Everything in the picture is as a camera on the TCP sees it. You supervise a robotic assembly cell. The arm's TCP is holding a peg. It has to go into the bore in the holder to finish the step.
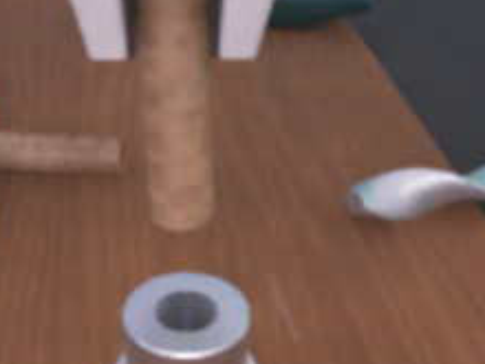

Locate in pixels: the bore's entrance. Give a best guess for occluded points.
(186, 310)
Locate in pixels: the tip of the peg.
(182, 213)
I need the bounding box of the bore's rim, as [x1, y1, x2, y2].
[154, 290, 218, 332]
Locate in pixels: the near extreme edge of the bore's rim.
(186, 332)
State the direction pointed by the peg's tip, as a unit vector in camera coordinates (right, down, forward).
[0.03, 0.77, 0.63]
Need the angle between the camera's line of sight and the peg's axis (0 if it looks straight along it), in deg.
60°
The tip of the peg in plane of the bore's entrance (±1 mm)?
No
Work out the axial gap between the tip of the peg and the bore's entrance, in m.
0.0154 m
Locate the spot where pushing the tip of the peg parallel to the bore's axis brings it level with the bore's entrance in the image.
(182, 286)
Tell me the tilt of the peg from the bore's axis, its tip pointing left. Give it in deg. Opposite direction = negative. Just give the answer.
-2
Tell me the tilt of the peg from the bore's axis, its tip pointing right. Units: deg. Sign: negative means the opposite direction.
2
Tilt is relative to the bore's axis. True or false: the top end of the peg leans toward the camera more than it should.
False
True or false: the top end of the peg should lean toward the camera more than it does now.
True
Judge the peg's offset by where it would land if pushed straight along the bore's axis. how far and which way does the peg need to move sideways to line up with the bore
0.6 mm right
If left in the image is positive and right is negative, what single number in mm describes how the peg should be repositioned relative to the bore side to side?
-0.6 mm
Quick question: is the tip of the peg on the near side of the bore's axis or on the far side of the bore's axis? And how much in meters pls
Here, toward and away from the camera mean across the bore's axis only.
Far side, 0.0069 m
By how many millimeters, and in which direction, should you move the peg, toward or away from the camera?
6.9 mm toward the camera
